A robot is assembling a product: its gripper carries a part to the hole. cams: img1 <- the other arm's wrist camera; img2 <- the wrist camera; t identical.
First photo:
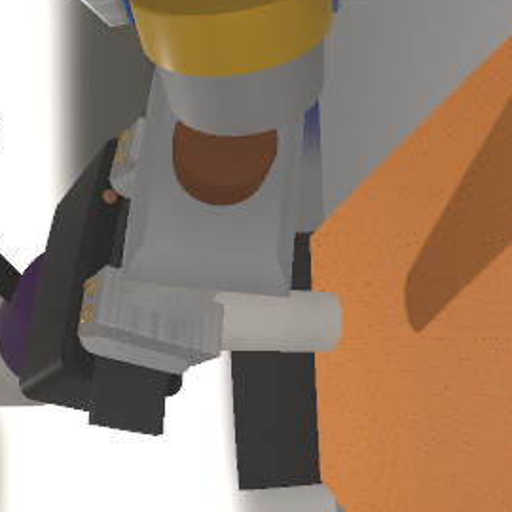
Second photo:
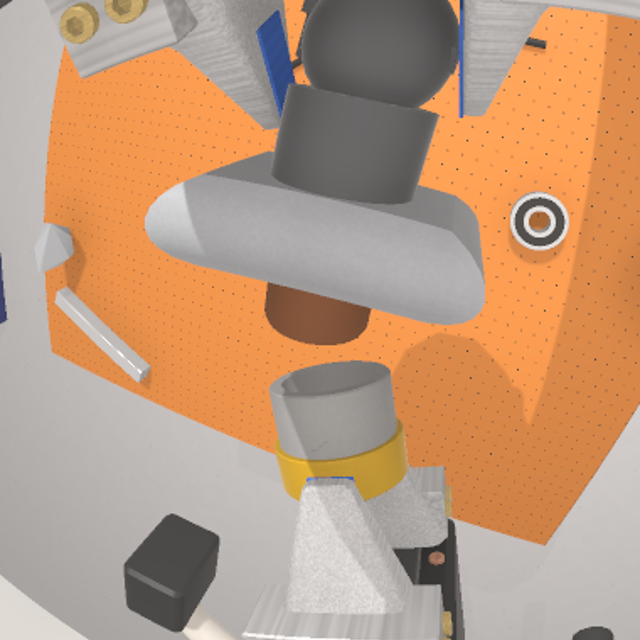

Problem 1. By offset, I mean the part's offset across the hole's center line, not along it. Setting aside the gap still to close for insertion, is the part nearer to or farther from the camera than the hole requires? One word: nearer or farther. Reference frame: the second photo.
nearer

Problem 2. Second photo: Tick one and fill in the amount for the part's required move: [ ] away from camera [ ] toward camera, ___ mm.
Away from camera, 5.7 mm

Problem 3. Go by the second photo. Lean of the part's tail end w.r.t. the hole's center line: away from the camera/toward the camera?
Toward

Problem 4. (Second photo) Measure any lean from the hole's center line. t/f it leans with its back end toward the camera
true

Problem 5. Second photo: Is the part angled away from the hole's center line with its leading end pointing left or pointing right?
Left

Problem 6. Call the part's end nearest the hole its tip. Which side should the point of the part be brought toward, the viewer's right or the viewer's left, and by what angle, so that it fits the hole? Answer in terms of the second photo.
The viewer's right, 15°

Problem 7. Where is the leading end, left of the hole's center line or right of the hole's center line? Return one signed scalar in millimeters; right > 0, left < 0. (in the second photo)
-1.0

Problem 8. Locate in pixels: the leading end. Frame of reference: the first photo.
x=226, y=137

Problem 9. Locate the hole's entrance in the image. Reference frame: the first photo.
x=245, y=83

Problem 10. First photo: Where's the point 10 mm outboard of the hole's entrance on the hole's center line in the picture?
x=252, y=124

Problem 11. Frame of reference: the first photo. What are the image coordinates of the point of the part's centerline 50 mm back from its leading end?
x=210, y=205

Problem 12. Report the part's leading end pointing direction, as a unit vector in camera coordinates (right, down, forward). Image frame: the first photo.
[0.28, -0.08, -0.96]

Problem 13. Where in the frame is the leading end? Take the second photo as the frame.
x=316, y=317

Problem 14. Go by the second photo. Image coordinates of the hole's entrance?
x=329, y=376

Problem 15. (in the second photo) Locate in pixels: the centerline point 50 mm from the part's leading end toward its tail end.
x=374, y=65

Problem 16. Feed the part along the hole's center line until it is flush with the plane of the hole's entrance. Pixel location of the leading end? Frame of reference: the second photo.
x=325, y=384

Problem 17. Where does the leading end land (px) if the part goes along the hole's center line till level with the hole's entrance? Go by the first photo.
x=214, y=83

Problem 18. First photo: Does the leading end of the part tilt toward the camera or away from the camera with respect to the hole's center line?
Toward

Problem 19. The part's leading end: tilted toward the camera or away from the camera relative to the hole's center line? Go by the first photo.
Toward

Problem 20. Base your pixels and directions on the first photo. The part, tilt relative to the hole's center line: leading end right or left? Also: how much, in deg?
Right, 11°

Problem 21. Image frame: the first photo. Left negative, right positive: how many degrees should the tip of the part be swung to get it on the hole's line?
-11°
